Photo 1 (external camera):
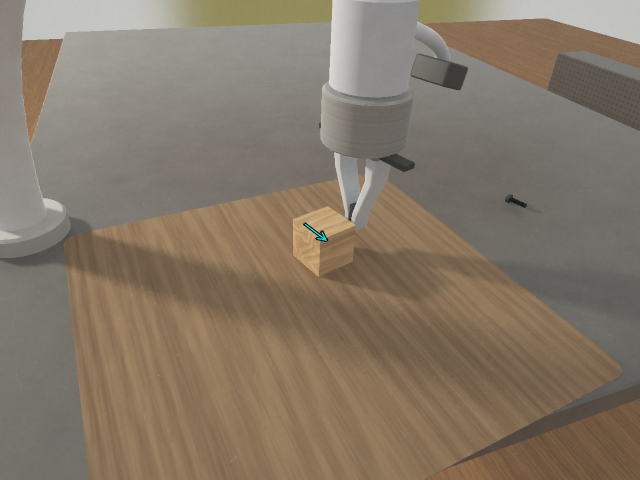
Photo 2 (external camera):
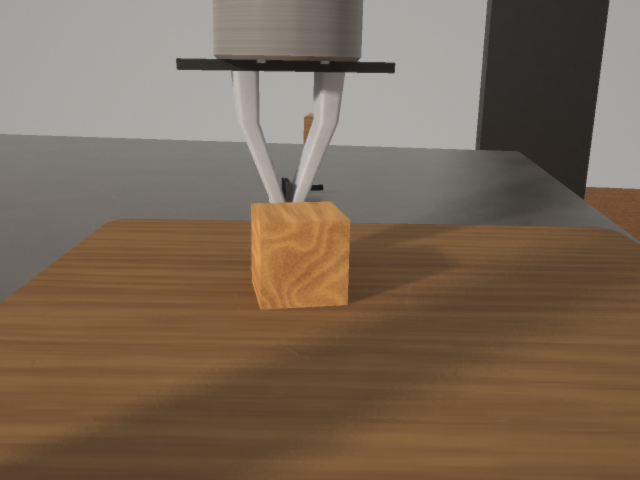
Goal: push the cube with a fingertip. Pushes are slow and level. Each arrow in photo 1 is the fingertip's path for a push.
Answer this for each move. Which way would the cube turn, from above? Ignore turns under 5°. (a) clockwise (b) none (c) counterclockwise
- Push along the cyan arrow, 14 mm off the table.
a
